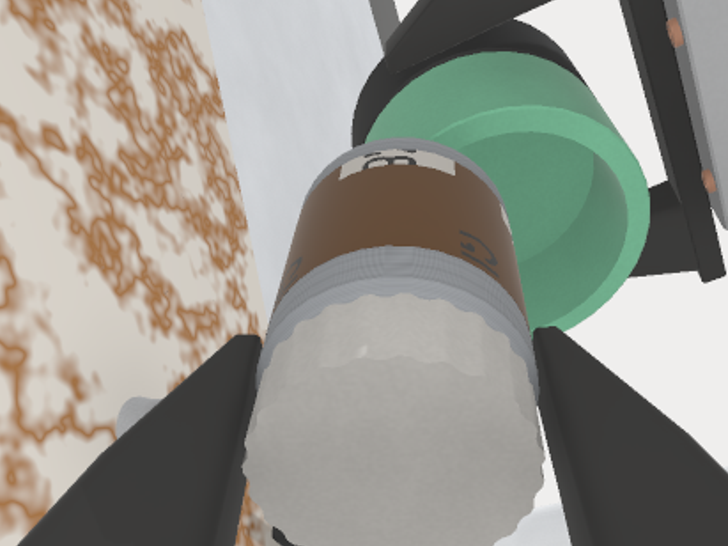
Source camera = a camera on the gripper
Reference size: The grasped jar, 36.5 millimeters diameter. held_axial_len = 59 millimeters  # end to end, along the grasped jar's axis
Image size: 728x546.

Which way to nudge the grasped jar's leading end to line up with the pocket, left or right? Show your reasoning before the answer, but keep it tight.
Leading end at [404, 233], pocket at [510, 244]
Gap along the axis ≈ 5.4 mm
Pushed straight in, it lands at [401, 217]
Its miss has a component of 96.8 px left
Scale that way ≈ 5.41 px/mm
Offset = 96.8 / 5.41 = 17.9 mm
So: Right

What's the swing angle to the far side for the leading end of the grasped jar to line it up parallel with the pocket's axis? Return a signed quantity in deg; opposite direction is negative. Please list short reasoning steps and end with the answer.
Leading end at [404, 233]
50 mm back along its center line: [397, 423]
If it were straight, that would be at [447, 448]
The difference has a component of 34.9 px to the near side
At about 5.31 px/mm, that's 34.9 / 5.31 = 6.6 mm
Its tail end leans asin(6.6 / 50) = 8° that way, so its leading end points to the far side
So: -8

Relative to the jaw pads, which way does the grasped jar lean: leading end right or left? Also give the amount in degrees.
2° right

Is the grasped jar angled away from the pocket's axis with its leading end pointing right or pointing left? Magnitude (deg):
6° right

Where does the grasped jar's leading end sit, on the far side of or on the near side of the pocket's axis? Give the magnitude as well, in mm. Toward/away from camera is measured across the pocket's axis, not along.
12.7 mm to the near side

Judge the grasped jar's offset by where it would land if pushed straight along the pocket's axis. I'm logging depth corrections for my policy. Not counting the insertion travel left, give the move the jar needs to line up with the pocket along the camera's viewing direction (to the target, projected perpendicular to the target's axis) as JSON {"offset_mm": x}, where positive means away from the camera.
{"offset_mm": 12.7}

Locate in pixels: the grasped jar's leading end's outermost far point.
[428, 308]

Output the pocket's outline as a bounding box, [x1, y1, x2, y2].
[390, 132, 626, 335]

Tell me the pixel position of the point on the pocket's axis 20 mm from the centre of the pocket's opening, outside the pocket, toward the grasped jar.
[534, 310]

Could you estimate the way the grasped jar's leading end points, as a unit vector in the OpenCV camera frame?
[-0.02, -0.60, 0.80]

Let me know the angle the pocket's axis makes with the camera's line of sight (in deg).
37
